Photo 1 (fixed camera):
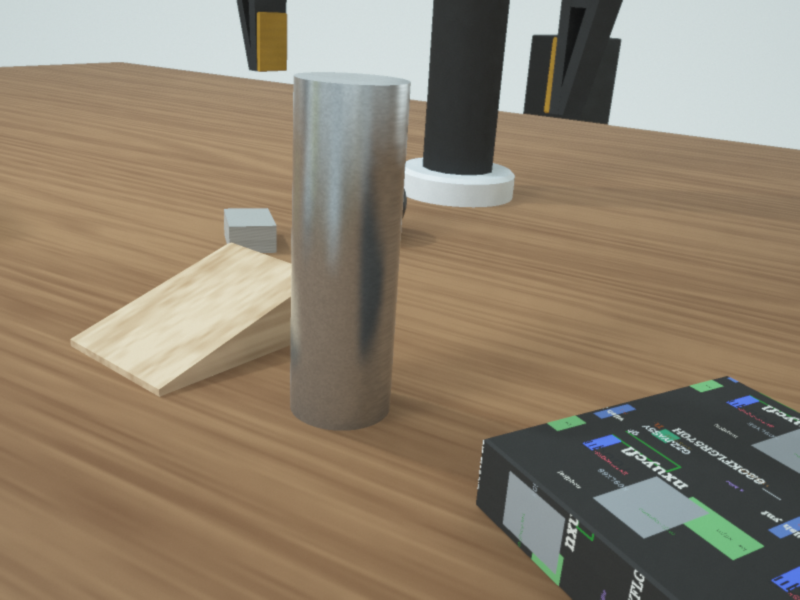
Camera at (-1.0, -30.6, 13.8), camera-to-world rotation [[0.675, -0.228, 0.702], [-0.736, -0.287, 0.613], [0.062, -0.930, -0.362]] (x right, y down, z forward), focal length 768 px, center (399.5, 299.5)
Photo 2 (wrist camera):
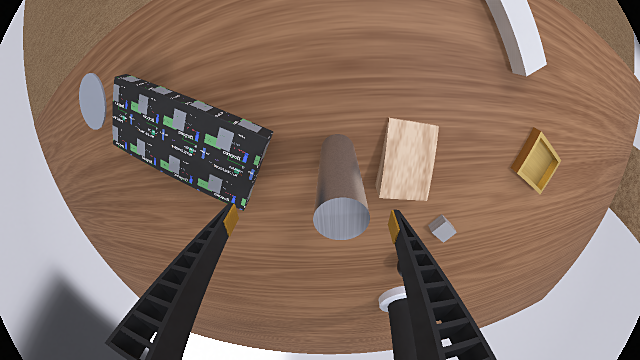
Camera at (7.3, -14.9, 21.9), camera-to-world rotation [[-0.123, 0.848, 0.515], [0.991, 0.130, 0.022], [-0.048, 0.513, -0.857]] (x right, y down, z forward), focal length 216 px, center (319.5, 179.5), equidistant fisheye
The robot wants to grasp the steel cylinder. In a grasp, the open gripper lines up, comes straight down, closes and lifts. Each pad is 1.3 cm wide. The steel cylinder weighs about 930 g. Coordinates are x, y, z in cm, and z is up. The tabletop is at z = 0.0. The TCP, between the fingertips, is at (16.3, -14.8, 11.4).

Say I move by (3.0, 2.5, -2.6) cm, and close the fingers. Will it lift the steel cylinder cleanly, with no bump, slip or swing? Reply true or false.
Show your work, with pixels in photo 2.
Open fingertips: (279, 223) and (399, 226)
Their height above the table: 8.8 cm
Way in: clear.
Between the pads: nothing. They close 0.5 cm to the side of it.
Answer: false
